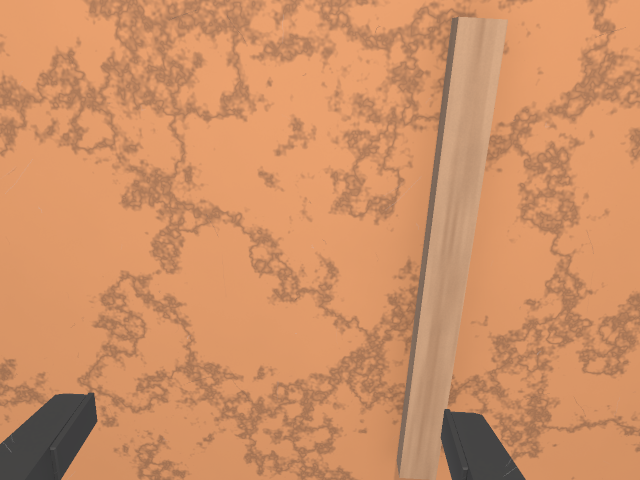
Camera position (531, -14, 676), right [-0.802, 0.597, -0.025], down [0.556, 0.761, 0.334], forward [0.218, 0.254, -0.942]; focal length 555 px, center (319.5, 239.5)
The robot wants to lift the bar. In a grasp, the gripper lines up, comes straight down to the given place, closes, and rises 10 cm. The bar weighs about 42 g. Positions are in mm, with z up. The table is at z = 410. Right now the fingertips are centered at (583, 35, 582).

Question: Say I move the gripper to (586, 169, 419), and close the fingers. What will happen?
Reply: It's held firmly, and lifts cleanly.

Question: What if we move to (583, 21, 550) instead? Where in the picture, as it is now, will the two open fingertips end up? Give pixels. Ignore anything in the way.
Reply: (109, 290) and (388, 303)

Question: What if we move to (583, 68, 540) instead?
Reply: (234, 395) and (477, 406)
